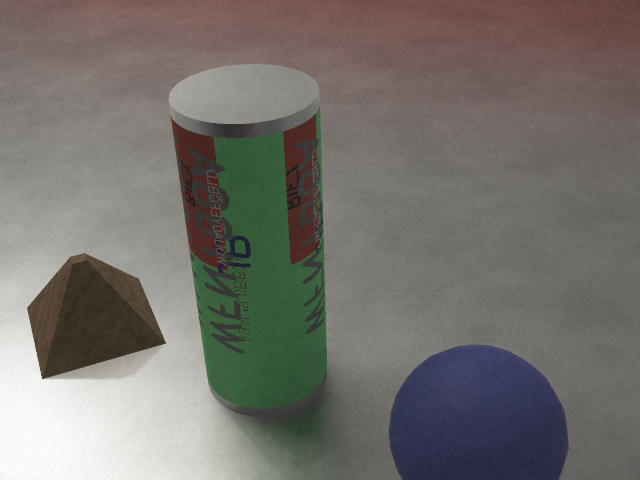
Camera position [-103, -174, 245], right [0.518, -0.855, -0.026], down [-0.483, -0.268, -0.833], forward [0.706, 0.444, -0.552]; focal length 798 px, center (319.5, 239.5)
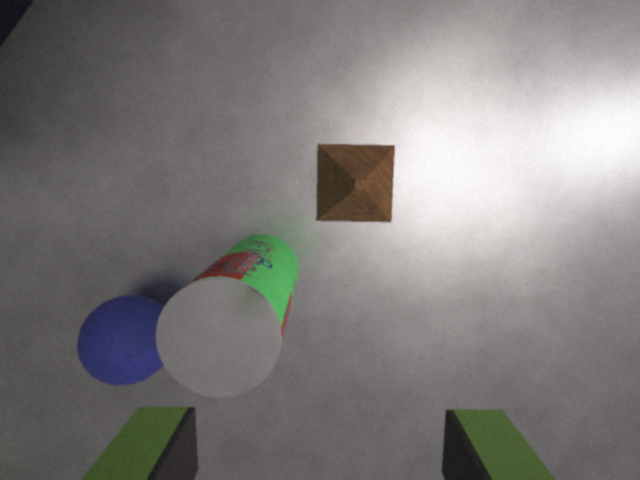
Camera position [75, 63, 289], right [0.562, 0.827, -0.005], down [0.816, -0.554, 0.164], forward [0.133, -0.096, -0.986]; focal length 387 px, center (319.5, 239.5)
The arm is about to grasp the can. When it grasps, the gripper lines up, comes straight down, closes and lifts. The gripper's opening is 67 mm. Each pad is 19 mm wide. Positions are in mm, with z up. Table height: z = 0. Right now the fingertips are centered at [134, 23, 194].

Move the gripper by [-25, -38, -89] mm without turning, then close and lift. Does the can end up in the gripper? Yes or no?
Yes

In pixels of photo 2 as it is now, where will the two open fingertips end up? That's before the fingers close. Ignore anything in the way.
[162, 320] and [296, 321]

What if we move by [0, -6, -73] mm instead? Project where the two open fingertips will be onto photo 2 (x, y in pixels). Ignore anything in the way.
[236, 339] and [382, 340]

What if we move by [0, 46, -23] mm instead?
[335, 317] and [545, 319]
